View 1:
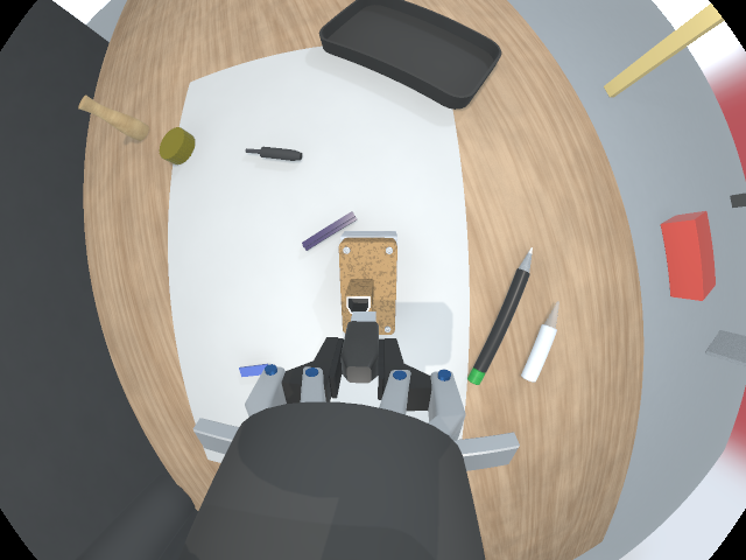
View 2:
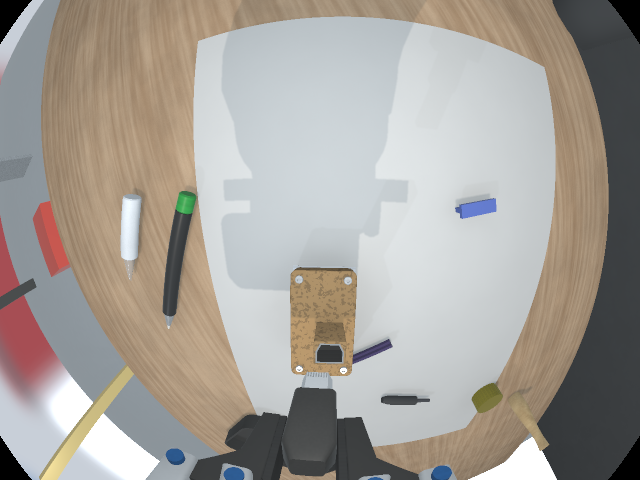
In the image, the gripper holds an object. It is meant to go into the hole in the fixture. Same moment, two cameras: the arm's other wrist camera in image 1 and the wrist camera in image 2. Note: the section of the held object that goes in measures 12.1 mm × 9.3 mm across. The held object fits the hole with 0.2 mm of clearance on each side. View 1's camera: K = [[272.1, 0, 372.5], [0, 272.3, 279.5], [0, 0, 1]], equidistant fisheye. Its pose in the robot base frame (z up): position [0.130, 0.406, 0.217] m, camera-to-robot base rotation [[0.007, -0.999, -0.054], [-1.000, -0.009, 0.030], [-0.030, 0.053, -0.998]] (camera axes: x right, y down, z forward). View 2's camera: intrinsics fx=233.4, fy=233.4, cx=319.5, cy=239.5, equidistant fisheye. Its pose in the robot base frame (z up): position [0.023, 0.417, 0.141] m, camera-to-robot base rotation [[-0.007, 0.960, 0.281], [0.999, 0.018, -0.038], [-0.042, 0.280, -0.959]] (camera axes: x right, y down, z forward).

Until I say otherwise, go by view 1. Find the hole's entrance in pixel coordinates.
(358, 305)

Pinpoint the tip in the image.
(364, 319)

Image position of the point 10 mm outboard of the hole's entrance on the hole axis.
(357, 312)

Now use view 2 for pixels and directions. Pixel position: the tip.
(317, 380)

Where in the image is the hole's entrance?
(329, 353)

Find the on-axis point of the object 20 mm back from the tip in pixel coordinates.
(314, 411)

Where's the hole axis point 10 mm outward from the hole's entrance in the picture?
(329, 363)

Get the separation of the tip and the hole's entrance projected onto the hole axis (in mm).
21.6

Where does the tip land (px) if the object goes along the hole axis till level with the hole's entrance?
(319, 357)

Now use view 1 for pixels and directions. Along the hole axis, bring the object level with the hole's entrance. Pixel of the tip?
(366, 302)

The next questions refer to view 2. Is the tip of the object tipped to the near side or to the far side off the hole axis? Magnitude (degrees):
0°

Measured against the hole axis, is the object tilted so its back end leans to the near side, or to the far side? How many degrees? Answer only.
0°

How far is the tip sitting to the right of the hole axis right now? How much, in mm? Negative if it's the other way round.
-4.9

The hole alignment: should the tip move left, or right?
Right

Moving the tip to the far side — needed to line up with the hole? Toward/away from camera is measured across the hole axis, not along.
No

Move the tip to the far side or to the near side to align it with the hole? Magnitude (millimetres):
2.4 mm to the near side

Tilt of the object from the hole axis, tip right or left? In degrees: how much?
1° right

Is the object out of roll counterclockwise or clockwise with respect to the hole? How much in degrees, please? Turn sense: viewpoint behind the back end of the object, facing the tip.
0°
